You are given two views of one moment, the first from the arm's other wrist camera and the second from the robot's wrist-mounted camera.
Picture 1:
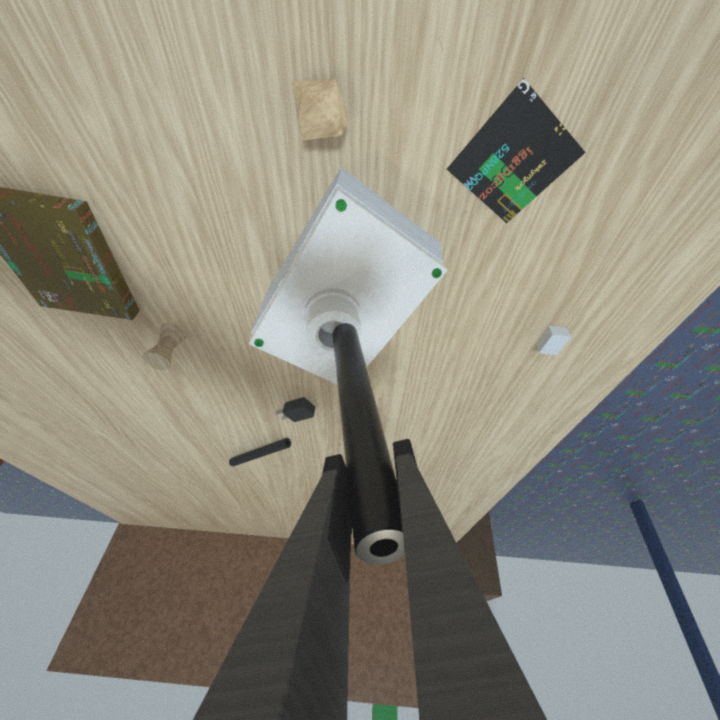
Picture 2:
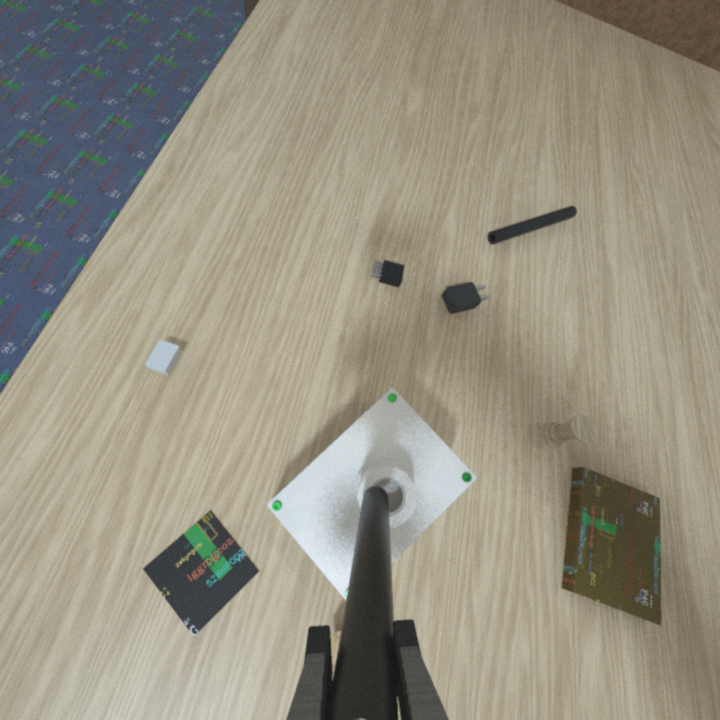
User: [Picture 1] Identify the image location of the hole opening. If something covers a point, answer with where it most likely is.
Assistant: [334, 336]

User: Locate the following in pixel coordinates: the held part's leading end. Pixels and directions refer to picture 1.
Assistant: [345, 334]

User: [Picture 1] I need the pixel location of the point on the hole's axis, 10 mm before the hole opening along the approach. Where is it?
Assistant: [334, 345]

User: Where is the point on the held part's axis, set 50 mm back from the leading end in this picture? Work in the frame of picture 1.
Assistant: [352, 375]

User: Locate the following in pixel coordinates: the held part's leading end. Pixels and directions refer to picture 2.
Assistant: [375, 499]

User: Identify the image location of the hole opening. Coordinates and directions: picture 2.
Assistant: [387, 496]

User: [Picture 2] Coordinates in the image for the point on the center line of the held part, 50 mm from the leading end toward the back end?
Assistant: [373, 539]

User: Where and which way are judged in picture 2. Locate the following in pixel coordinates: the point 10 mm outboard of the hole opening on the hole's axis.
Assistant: [388, 500]

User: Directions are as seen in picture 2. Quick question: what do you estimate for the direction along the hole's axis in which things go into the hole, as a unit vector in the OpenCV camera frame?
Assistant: [0.01, 0.15, 0.99]

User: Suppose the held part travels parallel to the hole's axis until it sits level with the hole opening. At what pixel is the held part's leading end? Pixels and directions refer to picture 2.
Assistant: [375, 498]

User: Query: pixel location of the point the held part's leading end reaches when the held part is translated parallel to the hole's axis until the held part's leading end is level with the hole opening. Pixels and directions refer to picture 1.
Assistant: [344, 332]

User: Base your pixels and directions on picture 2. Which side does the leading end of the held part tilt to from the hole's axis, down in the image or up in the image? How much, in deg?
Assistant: Up, 7 degrees

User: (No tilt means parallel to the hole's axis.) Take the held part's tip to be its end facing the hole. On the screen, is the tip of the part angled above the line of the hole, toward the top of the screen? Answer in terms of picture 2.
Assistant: Yes

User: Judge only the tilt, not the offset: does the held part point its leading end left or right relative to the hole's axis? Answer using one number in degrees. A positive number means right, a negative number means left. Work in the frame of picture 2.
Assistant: 3

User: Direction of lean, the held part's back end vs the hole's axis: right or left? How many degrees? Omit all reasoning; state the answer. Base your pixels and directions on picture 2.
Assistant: Left, 3 degrees

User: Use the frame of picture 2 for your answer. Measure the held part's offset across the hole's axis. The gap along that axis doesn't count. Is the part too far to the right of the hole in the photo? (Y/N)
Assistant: N

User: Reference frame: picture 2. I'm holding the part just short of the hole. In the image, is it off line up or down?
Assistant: down

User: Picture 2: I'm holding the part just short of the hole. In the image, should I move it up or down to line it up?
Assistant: up

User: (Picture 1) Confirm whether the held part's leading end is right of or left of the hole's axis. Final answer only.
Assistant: Right

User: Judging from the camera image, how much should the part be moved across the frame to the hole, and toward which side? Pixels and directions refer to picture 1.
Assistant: 7.0 mm toward the left
